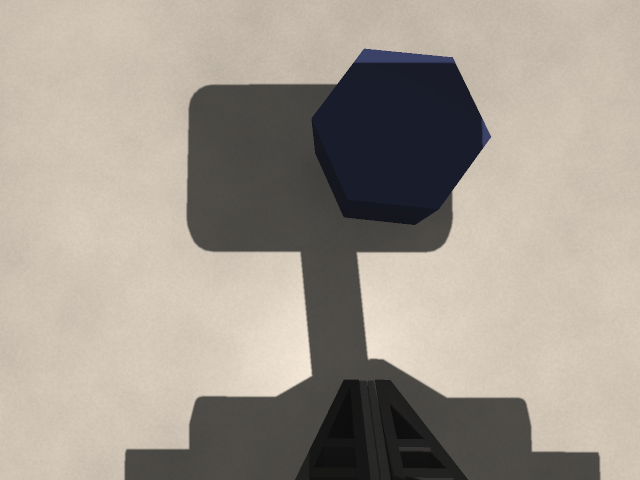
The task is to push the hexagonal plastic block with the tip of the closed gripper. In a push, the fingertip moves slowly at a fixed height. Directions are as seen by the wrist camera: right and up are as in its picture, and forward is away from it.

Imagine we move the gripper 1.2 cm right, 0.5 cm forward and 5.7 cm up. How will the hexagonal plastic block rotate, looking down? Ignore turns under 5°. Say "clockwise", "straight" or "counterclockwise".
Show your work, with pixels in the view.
The push goes from (366, 407) to (407, 197).
In the view, it goes mostly up.
The center of mass is at (392, 146).
The push's line passes right of the center of mass.
Pushing up, right of the center of mass, turns it counterclockwise.
Answer: counterclockwise
